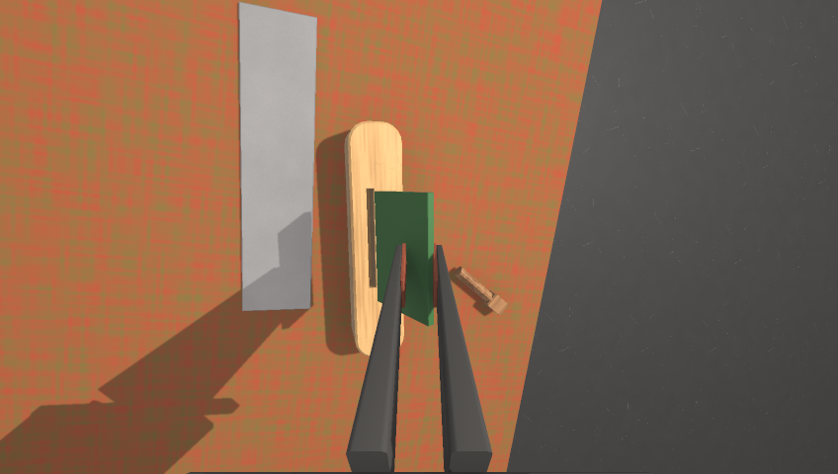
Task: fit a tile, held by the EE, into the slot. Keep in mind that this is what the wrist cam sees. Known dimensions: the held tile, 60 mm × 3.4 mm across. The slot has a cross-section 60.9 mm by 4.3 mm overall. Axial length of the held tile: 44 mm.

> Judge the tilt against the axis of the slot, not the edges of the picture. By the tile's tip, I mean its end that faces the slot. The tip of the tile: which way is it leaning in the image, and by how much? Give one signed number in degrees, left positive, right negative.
21°
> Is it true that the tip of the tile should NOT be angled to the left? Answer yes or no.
yes
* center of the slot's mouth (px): (371, 239)
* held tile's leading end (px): (378, 247)
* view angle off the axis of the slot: 13 deg
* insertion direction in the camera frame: [-0.29, -0.17, 0.94]
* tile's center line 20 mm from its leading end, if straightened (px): (385, 255)
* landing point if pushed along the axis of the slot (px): (371, 239)
